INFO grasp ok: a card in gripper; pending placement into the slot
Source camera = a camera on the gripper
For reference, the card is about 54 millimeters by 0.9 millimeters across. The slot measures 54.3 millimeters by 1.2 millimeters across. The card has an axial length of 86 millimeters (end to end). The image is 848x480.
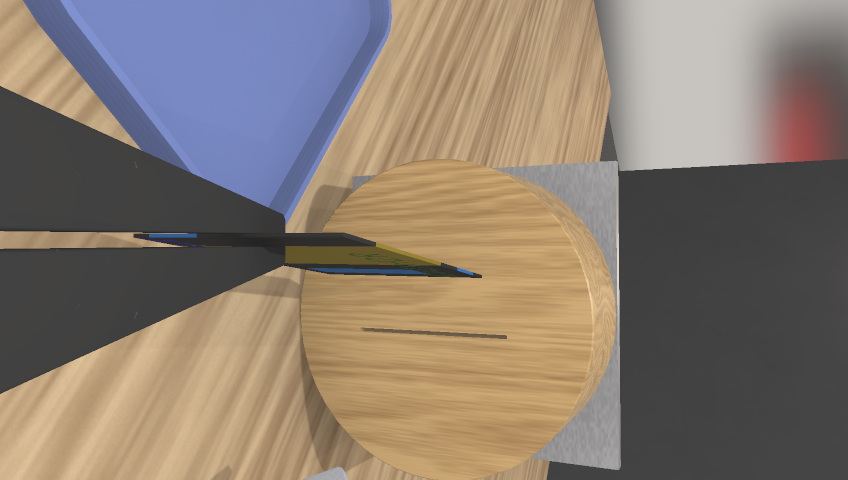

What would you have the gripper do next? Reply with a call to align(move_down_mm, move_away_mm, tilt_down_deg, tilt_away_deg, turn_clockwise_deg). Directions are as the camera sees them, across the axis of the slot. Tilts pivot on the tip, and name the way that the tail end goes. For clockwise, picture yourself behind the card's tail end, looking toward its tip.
align(20.3, -0.6, 7, 4, 0)
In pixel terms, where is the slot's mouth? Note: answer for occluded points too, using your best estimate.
(429, 333)
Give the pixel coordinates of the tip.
(402, 274)
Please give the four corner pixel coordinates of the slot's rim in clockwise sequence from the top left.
(362, 327), (503, 335), (503, 339), (362, 331)
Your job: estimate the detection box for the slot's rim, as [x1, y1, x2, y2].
[362, 327, 503, 339]
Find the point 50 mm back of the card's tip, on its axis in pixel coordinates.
(321, 256)
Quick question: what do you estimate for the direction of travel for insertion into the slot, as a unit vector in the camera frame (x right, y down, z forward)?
[0.43, 0.01, 0.90]
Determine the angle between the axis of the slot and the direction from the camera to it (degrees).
26°
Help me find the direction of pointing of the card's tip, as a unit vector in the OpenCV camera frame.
[0.39, 0.14, 0.91]
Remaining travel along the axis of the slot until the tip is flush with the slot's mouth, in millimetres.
11.2 mm
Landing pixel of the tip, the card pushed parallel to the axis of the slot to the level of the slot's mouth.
(417, 273)
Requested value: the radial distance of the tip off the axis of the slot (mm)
20.4 mm
